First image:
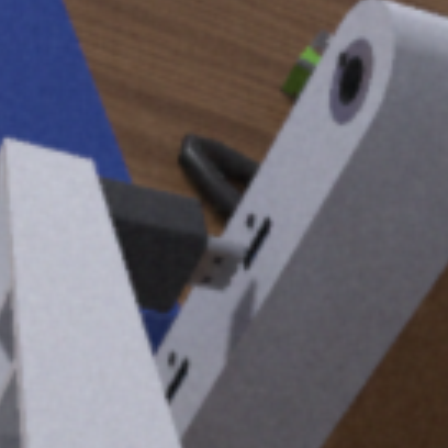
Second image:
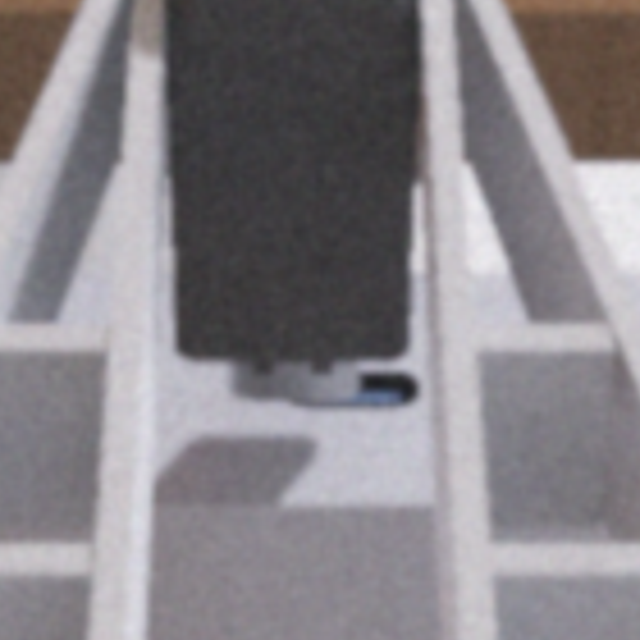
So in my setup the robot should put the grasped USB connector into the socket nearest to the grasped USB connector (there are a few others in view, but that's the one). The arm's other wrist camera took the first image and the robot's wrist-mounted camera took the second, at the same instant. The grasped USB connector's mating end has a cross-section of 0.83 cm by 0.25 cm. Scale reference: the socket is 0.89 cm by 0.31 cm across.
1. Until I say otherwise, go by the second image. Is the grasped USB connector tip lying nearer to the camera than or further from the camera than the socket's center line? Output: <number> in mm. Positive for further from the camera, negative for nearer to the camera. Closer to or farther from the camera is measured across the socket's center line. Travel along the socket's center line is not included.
-2
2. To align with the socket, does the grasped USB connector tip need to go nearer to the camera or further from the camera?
further
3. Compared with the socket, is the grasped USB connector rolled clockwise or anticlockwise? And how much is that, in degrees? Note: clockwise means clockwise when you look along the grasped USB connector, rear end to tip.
0.0°
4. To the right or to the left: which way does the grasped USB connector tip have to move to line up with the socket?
right
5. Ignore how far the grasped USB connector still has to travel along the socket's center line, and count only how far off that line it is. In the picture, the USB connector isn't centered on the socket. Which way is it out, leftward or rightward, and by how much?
Leftward, 4 mm
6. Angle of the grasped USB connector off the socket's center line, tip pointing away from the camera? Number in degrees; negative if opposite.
2.2
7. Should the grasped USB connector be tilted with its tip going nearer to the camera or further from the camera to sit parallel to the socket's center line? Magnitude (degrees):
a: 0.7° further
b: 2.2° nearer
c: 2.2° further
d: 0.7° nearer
b
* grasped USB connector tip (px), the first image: (234,268)
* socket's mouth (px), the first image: (256,243)
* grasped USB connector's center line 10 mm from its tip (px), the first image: (163,252)
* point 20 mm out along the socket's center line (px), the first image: (113,207)
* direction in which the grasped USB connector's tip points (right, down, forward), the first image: [0.95, 0.25, 0.20]
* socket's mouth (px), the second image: (350,388)
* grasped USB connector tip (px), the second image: (292,387)
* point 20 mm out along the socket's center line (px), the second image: (354,157)
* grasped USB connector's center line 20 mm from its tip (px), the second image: (292,162)
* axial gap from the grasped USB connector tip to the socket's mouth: 2 mm
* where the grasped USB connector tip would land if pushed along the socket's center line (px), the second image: (292,407)
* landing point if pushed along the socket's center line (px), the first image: (247,271)
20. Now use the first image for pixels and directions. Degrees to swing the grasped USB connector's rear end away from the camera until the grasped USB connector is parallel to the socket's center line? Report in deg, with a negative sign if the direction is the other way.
1.7
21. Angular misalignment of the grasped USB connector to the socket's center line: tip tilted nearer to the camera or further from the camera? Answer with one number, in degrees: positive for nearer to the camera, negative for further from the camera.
-1.7
